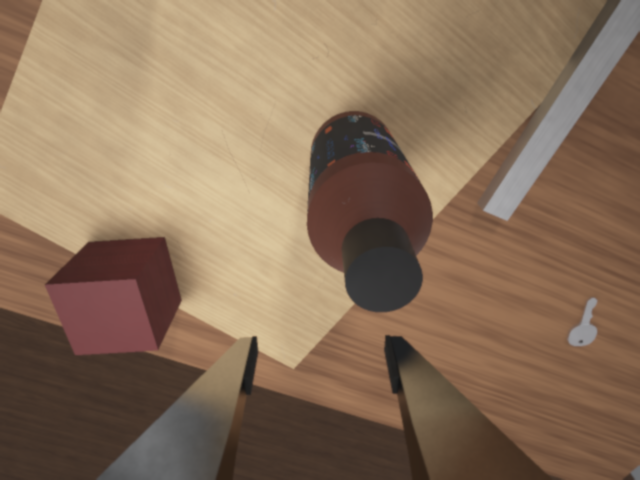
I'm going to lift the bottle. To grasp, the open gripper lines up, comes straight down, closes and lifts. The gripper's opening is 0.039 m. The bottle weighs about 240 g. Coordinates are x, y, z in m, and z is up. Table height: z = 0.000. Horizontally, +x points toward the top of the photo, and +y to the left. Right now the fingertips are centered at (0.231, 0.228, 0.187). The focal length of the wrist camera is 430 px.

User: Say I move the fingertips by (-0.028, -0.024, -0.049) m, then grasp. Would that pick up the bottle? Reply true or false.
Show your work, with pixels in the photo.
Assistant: Open fingertips: (329, 316) and (418, 316)
Their height above the table: 0.137 m
Way in: clear.
Between the pads: nothing. They close 0.016 m to the side of it.
Answer: false

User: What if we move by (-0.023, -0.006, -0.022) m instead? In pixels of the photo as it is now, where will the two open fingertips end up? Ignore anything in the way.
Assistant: (286, 351) and (389, 350)

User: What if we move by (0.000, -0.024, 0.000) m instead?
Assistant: (336, 343) and (462, 342)

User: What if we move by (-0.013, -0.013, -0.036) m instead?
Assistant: (305, 307) and (403, 306)

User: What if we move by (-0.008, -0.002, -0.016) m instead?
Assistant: (269, 330) and (381, 329)
